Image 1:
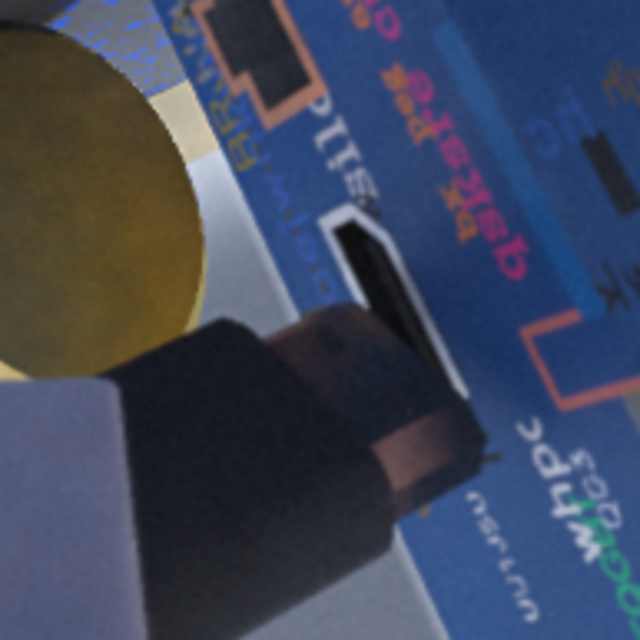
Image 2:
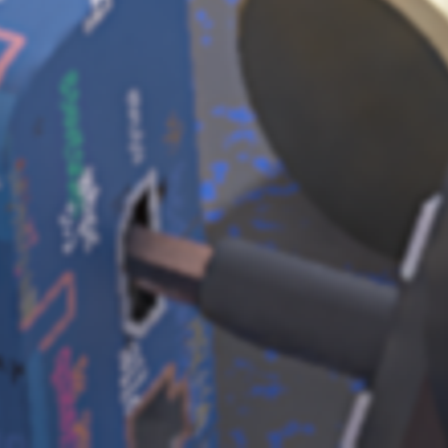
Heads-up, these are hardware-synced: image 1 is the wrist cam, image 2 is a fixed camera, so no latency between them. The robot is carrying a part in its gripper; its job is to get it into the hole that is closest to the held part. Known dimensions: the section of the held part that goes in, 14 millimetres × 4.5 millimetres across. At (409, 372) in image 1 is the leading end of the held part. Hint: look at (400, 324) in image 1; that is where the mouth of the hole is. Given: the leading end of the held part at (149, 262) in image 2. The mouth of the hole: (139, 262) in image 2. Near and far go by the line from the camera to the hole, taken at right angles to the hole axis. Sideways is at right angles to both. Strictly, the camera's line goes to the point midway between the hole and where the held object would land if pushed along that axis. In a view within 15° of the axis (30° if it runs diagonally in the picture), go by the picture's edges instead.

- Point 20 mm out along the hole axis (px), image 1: (161, 443)
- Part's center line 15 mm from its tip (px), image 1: (227, 466)
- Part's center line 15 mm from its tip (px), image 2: (292, 308)
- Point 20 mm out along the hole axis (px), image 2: (329, 322)
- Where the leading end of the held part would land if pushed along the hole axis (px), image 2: (124, 254)
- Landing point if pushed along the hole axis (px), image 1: (438, 356)
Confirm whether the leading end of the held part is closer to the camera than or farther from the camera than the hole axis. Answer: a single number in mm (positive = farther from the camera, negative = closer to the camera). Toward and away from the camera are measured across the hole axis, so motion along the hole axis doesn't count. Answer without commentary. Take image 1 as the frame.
-2.2
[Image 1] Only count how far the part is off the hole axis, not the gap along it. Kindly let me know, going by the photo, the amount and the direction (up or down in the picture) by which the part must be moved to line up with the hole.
Up, 2.8 mm
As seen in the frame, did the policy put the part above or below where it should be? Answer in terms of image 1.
Below
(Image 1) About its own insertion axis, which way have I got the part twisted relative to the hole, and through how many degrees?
Counterclockwise, through 40 degrees.
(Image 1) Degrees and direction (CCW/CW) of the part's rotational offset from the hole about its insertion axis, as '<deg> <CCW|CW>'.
40 CCW
